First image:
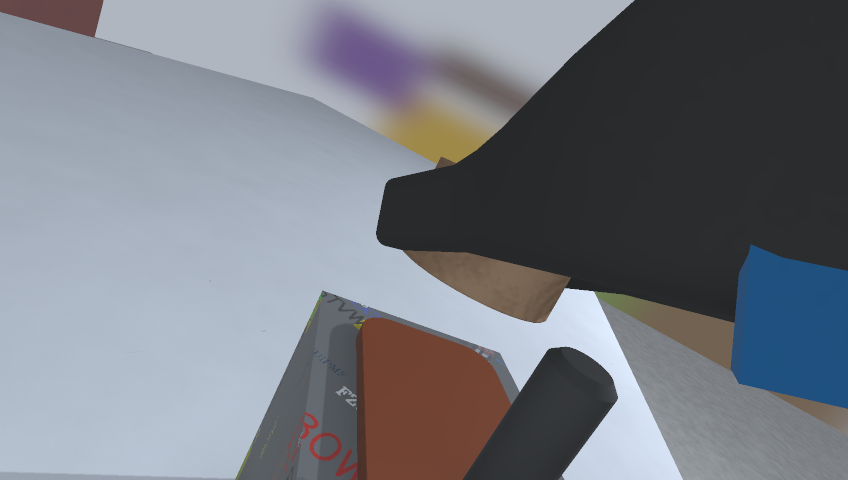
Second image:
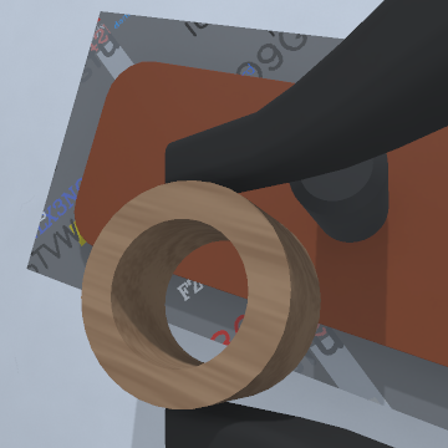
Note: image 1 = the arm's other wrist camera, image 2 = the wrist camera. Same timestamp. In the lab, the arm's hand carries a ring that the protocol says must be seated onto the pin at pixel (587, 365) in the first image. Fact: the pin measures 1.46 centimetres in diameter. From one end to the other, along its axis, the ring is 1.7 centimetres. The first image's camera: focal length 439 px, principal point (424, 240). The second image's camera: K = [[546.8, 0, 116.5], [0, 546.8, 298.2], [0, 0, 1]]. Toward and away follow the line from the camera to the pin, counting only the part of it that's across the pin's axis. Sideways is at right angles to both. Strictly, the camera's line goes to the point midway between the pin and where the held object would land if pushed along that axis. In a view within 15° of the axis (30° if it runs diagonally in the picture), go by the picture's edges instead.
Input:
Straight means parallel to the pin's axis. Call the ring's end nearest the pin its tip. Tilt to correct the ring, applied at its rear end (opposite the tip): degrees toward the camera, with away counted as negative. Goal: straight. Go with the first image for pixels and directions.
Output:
6°
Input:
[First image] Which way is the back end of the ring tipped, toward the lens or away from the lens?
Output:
Away from the lens
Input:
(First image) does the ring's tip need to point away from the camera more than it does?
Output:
yes
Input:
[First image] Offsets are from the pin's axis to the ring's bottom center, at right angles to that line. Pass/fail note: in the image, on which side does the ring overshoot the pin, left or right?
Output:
Left
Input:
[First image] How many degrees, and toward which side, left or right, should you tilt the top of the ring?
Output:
2 degrees, right
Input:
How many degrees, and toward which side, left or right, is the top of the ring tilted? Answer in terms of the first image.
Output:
2 degrees, left
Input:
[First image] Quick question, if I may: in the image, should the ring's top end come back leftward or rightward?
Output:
It should come back 2° rightward.
